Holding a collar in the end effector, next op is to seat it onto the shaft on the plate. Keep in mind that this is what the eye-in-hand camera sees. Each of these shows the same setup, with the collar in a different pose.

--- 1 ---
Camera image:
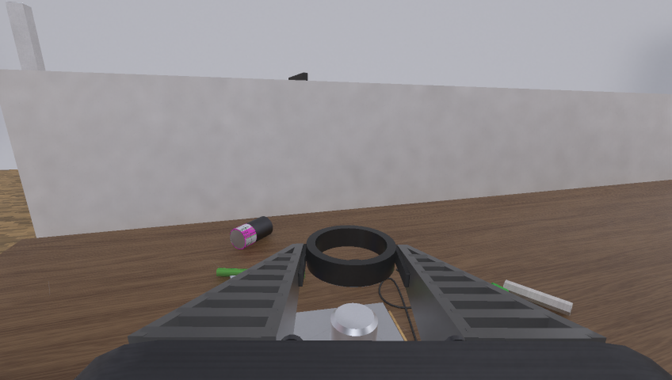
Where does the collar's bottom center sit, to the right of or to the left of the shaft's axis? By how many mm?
3 mm left
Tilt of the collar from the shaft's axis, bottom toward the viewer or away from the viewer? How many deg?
0°
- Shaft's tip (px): [354, 315]
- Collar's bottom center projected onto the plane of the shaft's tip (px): [348, 315]
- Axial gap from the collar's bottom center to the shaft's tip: 28 mm

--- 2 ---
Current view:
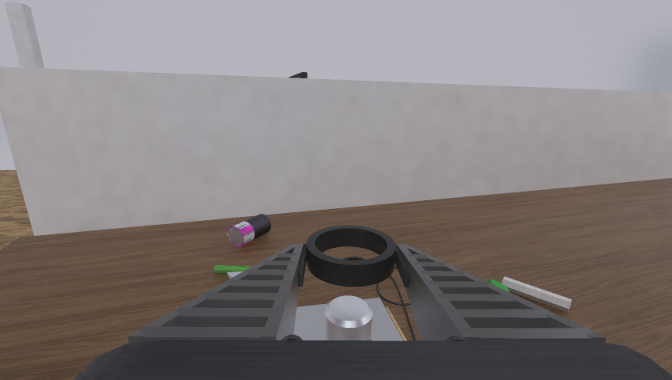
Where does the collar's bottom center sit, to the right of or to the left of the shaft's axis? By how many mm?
0 mm
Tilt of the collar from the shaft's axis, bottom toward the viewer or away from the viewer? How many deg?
0°
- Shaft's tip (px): [348, 307]
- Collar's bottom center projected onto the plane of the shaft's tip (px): [348, 307]
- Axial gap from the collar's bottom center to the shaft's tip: 24 mm

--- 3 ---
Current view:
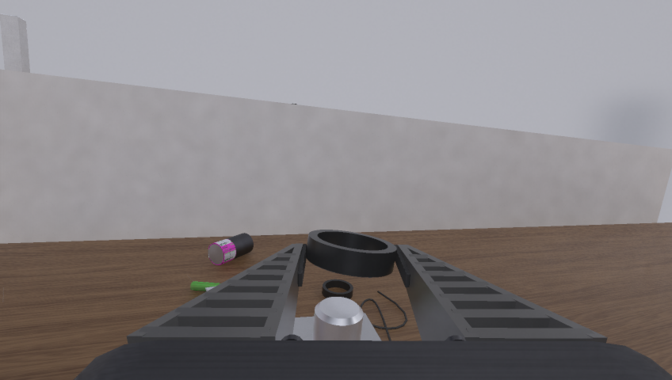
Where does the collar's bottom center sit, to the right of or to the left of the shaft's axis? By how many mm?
2 mm right
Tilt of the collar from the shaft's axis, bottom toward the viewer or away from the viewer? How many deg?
7° toward
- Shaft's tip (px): [339, 307]
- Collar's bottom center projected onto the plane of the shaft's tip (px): [344, 309]
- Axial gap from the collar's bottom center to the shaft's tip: 23 mm

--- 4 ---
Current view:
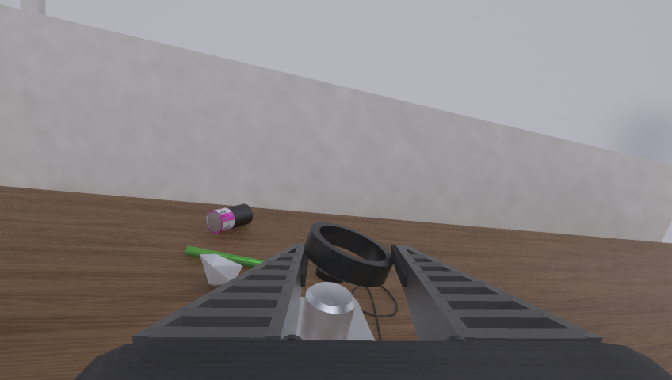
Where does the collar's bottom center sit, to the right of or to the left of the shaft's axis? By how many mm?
3 mm right
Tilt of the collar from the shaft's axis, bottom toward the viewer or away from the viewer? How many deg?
4° toward
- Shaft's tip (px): [331, 293]
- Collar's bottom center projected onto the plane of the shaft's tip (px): [338, 289]
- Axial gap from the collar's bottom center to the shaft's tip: 14 mm

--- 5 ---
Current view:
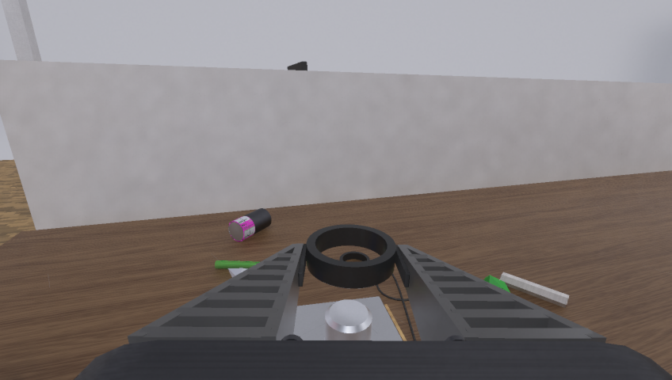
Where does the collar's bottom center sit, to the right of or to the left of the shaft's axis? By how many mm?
0 mm
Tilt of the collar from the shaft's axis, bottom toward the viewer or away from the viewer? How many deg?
0°
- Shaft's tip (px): [348, 312]
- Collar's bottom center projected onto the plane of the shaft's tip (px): [348, 312]
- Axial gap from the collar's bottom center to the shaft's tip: 27 mm

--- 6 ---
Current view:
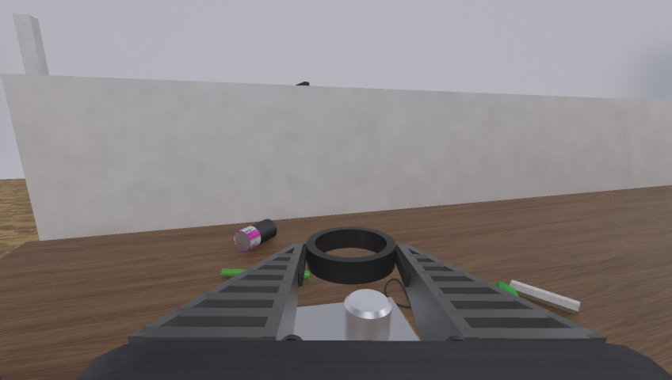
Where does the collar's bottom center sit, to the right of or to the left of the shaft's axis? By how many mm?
9 mm left
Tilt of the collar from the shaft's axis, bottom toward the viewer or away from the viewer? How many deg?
1° toward
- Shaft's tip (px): [368, 299]
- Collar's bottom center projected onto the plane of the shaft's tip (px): [349, 304]
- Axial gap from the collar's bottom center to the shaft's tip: 21 mm

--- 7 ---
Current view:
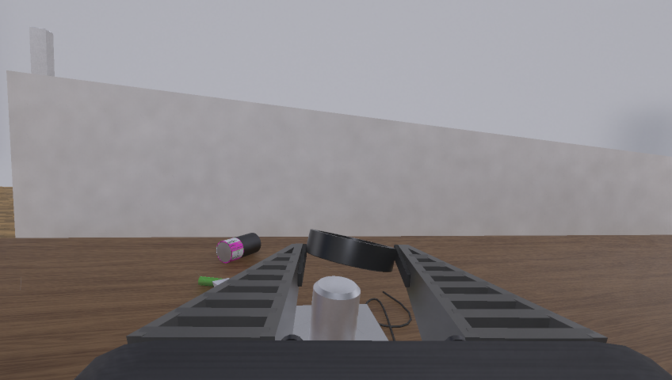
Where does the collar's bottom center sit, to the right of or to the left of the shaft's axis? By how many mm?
4 mm right
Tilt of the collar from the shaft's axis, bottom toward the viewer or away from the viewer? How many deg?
15° toward
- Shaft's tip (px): [337, 284]
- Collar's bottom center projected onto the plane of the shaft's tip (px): [344, 293]
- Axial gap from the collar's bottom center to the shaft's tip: 15 mm

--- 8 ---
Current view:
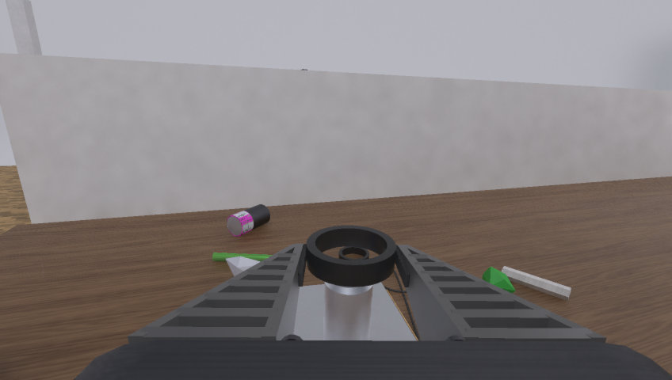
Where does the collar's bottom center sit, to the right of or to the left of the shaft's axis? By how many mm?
0 mm
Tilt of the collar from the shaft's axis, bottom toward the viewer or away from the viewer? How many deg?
0°
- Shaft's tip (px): [349, 276]
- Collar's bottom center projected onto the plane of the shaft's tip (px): [349, 279]
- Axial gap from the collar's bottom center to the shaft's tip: 9 mm
